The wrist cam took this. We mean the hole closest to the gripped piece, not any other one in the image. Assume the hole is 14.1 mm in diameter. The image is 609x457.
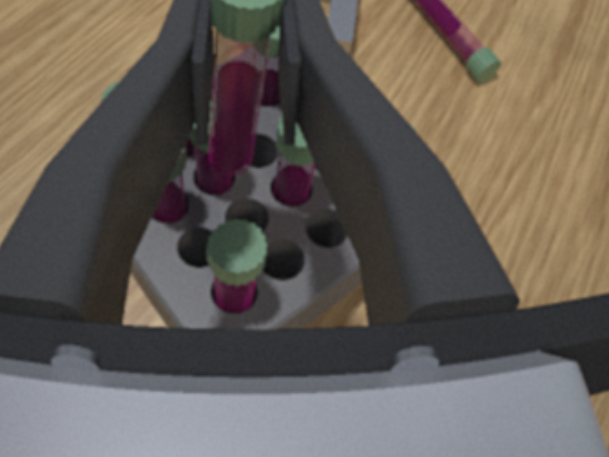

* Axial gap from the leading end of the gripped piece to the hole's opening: 32 mm
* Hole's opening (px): [246, 217]
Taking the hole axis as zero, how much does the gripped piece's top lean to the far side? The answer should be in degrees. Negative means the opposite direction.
0
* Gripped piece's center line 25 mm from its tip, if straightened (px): [231, 106]
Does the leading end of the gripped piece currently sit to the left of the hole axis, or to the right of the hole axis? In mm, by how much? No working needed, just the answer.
6 mm left
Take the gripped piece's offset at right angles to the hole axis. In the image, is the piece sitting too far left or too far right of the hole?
Left
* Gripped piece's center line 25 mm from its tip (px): [235, 106]
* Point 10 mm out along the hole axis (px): [248, 203]
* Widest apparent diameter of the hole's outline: 45 px
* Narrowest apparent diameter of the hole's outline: 39 px
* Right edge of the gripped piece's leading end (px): [249, 160]
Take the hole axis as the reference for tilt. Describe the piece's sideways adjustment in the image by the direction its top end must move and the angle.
Left, 2°
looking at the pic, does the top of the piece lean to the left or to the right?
right
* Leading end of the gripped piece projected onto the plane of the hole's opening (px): [228, 210]
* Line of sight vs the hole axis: 25°
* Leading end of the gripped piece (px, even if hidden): [230, 159]
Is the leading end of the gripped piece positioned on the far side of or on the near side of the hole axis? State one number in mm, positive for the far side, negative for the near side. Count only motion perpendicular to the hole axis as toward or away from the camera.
+2
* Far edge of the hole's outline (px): [247, 197]
